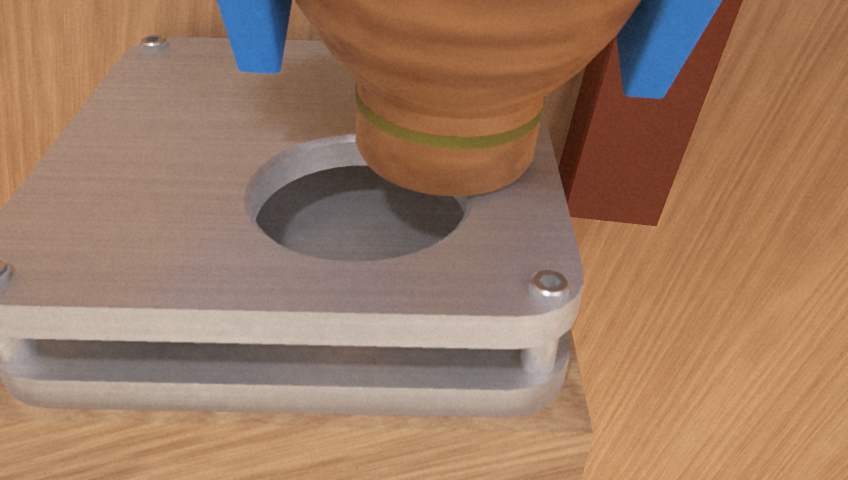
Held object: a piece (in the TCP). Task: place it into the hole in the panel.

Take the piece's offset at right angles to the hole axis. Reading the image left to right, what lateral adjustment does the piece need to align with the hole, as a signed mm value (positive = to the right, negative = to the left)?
-14.0 mm
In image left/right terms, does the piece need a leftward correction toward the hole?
Yes
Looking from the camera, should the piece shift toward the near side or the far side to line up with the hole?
Near side
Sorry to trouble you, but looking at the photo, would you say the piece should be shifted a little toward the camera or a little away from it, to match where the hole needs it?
toward
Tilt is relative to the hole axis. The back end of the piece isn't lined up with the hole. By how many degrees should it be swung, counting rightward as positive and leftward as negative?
-2.4°
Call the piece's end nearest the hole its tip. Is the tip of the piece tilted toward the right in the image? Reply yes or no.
no
